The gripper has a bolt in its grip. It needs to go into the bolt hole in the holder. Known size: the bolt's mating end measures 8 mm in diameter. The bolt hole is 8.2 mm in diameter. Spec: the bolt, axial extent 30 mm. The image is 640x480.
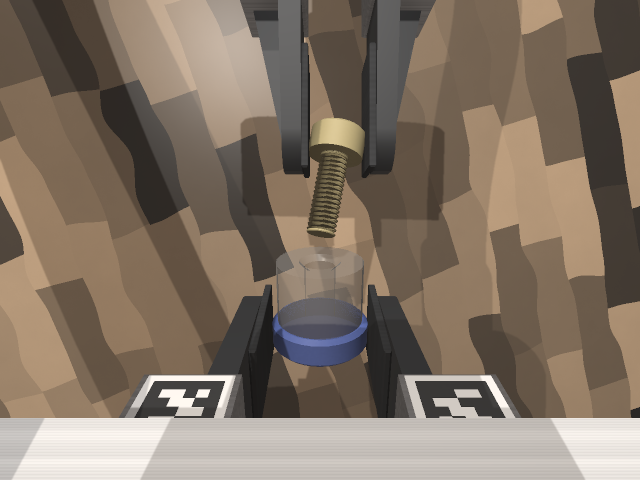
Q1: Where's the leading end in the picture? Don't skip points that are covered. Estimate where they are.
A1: (320, 234)
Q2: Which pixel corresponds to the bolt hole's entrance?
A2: (319, 261)
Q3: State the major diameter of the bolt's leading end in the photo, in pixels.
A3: 29
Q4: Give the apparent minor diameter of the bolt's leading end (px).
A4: 7
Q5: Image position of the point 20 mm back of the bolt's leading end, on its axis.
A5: (333, 163)
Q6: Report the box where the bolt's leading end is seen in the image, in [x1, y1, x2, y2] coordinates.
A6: [306, 230, 335, 238]
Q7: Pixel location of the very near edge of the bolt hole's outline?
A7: (319, 267)
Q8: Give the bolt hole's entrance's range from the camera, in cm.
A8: 11.3 cm
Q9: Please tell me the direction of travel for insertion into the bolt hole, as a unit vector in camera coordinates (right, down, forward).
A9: [0.00, 0.95, 0.32]
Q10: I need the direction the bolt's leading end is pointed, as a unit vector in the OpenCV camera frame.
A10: [-0.17, 0.96, -0.21]
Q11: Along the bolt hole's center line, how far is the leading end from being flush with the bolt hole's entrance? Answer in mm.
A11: 7 mm
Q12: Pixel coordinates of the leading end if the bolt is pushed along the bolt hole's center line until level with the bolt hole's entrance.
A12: (320, 259)
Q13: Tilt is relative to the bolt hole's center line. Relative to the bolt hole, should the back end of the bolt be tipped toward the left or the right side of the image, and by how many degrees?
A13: Toward the left side, 10 degrees
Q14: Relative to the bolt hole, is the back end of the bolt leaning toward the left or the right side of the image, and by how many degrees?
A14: Toward the right side, 10 degrees
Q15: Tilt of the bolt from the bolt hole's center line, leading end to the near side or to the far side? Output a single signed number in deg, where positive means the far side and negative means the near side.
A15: -31
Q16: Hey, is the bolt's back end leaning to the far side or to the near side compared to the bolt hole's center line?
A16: Far side
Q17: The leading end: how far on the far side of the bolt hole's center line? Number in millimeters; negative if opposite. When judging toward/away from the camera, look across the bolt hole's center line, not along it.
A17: 1
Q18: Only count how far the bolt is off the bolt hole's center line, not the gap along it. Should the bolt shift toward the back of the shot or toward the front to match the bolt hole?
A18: Toward the front
